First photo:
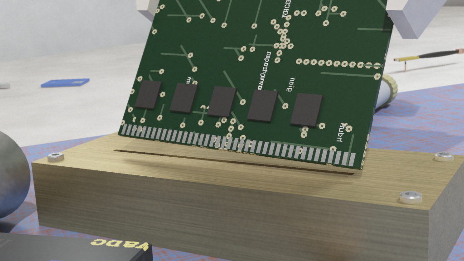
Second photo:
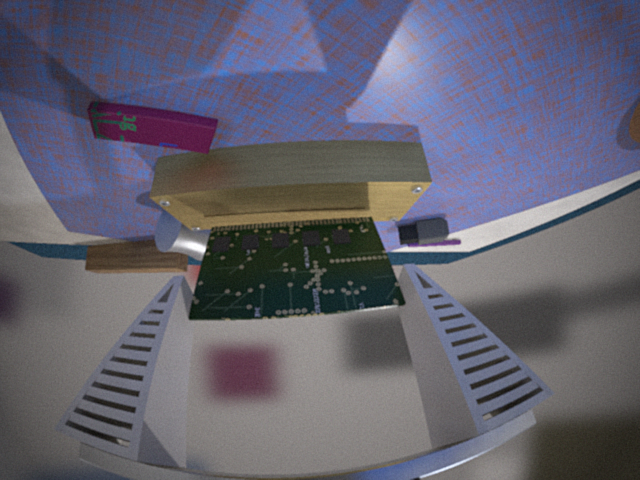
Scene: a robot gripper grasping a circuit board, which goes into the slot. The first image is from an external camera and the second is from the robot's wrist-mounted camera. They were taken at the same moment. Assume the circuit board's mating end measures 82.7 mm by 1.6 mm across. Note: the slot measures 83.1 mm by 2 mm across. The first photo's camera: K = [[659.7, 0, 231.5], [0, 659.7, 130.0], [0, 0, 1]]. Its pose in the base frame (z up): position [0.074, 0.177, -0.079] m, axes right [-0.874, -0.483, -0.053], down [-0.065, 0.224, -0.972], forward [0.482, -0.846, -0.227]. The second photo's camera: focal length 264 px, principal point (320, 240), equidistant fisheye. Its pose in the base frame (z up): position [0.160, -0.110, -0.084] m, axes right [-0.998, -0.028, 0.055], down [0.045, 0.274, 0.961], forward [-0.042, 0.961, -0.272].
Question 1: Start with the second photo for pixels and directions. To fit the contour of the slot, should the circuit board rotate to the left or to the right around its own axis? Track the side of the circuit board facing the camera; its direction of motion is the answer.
Left

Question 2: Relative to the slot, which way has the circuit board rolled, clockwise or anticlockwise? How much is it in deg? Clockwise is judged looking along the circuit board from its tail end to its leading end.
Clockwise, 2°

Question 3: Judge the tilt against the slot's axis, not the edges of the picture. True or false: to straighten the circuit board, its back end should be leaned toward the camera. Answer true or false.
false

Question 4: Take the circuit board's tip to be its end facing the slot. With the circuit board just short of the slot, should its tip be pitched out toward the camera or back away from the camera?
Out toward the camera

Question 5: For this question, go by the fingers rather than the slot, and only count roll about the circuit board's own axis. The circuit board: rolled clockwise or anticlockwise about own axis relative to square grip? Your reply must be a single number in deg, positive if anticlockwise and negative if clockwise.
1

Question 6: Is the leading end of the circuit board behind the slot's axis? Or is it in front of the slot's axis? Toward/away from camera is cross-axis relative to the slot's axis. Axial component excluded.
Behind

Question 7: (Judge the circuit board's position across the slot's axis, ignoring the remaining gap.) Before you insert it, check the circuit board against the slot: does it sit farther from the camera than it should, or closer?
Farther
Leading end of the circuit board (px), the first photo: (227, 150)
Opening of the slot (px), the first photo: (221, 160)
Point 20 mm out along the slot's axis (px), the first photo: (218, 96)
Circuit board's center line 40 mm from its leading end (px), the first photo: (259, 28)
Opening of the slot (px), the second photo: (282, 211)
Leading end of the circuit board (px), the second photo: (291, 222)
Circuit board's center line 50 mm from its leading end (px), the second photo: (295, 306)
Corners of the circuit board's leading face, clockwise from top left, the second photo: (215, 226), (368, 216), (367, 219), (216, 228)
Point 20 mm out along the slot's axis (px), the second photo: (282, 250)
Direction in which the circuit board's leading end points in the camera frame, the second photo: [-0.11, -0.67, 0.74]
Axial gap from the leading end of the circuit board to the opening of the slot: 0.5 cm
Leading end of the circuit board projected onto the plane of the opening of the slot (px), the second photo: (291, 213)
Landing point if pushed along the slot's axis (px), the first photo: (227, 165)

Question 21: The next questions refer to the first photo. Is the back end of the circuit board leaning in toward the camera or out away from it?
away

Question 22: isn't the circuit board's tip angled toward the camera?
yes
